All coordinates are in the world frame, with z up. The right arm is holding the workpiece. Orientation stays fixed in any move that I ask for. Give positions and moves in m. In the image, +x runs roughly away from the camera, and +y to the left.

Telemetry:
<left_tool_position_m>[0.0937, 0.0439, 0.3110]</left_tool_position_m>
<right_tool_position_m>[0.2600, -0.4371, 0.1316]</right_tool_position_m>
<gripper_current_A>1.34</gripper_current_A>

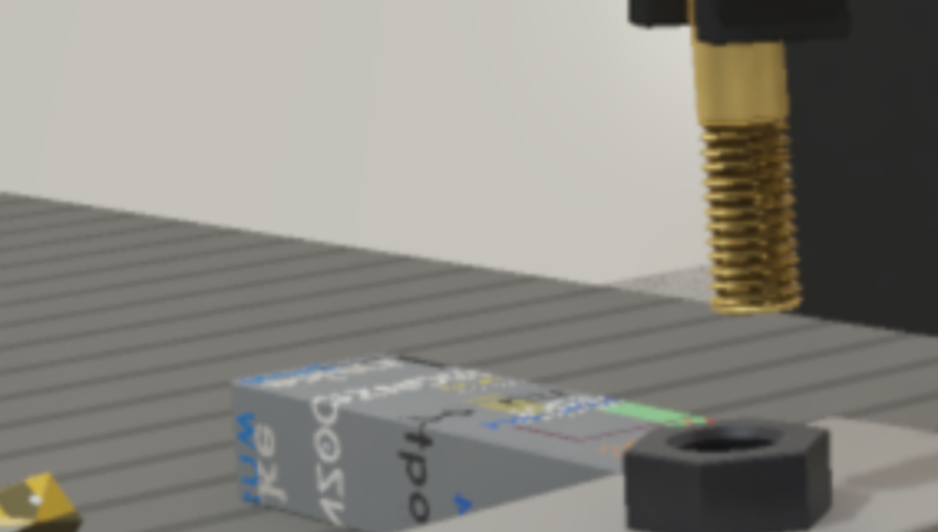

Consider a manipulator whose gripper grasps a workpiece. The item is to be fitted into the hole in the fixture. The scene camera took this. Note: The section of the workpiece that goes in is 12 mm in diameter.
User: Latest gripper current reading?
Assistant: 1.34 A
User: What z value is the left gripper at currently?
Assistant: 0.3110 m
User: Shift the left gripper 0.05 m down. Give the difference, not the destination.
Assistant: [0.0000, 0.0000, -0.0500]
